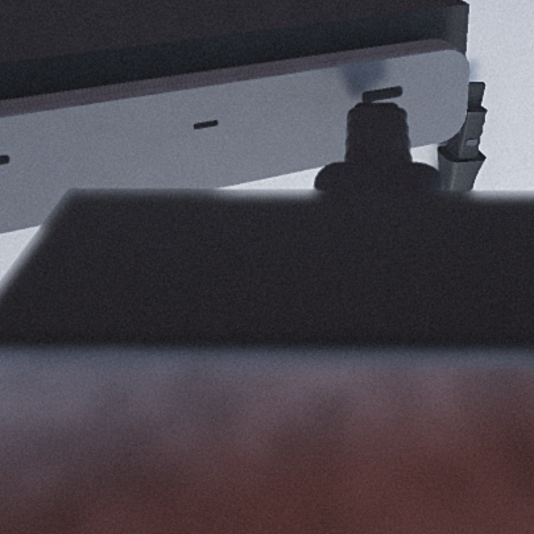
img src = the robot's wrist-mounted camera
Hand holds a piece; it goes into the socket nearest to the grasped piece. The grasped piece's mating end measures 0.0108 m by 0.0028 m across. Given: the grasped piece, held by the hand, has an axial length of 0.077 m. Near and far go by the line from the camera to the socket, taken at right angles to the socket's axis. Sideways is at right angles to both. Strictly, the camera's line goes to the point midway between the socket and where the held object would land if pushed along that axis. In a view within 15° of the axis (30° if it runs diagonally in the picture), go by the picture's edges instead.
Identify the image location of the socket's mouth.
x=382, y=94
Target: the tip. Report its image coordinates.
x=376, y=106
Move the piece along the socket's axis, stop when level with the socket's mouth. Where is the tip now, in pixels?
x=370, y=100
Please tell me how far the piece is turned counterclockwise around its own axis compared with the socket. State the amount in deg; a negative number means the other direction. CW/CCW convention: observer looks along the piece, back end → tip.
0
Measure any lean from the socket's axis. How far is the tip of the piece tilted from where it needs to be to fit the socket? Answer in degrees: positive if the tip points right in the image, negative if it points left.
+17°
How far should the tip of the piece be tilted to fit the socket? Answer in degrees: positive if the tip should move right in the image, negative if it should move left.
-17°
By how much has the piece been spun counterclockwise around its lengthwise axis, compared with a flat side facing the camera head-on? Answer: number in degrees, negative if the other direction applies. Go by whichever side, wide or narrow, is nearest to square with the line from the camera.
-2
